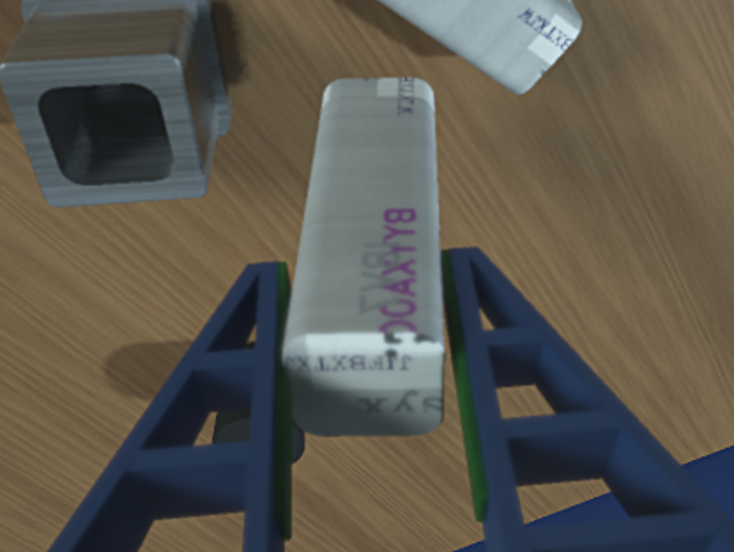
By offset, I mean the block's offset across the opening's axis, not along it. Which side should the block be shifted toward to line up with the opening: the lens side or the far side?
the far side

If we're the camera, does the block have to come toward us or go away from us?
away from us

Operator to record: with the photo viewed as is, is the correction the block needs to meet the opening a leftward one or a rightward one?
Leftward

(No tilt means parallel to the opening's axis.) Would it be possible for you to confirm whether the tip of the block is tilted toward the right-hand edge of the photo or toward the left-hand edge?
It is tilted toward the right-hand edge.
